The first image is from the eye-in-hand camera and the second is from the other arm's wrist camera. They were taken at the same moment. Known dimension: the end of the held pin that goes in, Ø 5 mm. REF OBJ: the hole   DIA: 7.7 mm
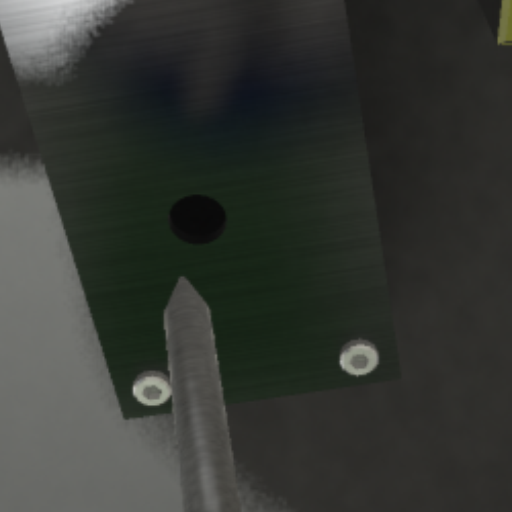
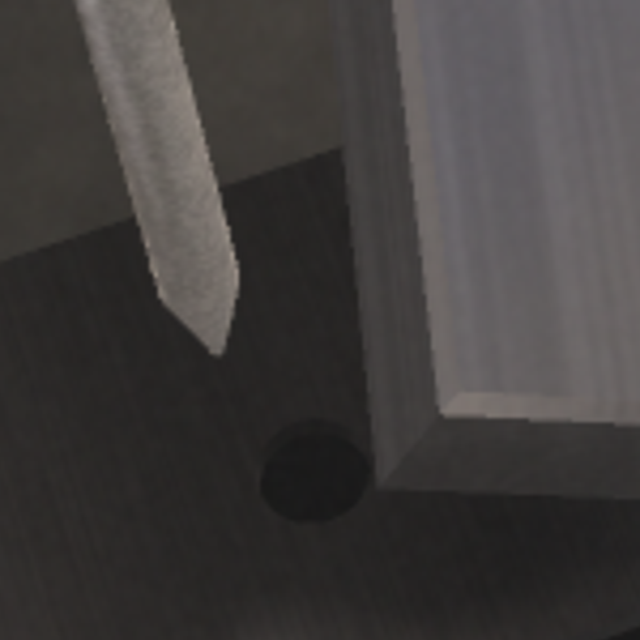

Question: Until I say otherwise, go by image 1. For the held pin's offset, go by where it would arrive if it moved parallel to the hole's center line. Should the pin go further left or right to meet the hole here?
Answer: right
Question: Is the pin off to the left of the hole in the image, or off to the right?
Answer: It's off to the left.
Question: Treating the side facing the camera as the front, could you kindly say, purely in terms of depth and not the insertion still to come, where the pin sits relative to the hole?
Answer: In front of it
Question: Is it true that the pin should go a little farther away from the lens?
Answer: Yes
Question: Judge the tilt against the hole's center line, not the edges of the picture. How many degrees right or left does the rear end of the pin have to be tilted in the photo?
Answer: 6° left.
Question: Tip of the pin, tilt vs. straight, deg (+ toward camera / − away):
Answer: -3°
